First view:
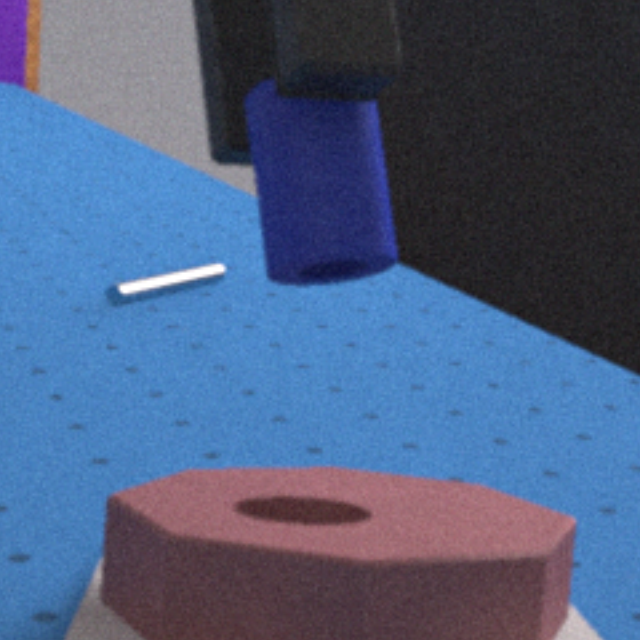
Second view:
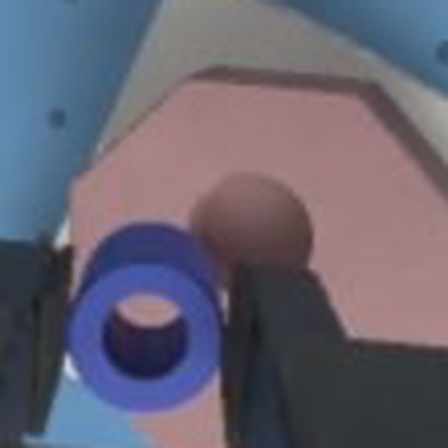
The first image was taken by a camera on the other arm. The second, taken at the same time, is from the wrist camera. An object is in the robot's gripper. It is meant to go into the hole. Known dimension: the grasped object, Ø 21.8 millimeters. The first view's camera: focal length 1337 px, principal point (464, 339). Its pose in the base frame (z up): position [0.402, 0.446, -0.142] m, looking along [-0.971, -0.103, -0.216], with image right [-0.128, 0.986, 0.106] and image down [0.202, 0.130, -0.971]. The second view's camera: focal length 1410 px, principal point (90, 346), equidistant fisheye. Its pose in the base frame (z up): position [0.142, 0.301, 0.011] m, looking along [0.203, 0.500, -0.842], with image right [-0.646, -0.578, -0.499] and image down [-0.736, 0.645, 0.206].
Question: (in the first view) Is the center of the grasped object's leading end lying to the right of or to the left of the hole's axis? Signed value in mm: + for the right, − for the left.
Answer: 2.0
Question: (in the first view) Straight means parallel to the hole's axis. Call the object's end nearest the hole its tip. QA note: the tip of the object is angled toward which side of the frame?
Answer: Right
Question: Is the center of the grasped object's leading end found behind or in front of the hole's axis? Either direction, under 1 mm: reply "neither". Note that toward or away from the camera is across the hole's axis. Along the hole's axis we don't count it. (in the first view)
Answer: in front
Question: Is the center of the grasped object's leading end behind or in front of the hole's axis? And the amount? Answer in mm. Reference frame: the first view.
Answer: 4.3 mm in front
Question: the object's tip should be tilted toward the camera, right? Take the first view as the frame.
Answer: no
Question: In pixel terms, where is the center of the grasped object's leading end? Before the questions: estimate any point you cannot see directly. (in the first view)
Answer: (332, 269)
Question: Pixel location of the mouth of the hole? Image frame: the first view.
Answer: (302, 510)
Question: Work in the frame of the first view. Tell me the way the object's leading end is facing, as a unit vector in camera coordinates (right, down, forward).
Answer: [0.14, 0.98, -0.17]
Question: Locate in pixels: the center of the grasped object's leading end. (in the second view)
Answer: (150, 289)
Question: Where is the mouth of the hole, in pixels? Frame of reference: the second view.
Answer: (249, 236)
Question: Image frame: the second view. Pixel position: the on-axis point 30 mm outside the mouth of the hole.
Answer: (200, 276)
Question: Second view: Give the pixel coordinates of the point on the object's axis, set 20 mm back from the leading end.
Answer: (147, 319)
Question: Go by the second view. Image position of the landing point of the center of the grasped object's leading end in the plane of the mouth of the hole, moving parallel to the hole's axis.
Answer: (225, 232)
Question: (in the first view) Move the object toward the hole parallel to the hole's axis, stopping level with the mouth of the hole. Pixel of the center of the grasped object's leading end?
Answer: (313, 515)
